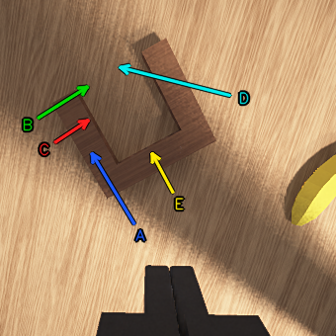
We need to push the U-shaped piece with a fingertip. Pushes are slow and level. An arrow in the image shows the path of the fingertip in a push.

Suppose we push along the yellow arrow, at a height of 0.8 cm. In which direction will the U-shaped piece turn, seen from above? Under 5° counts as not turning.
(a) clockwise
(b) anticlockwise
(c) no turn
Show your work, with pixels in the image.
The push goes from [172, 192] to [152, 153].
In the image, it goes mostly up.
The center of mass is at [140, 131].
The push's line passes through the center of mass.
Pushing up, through the center of mass, slides it with almost no turn.
Answer: c
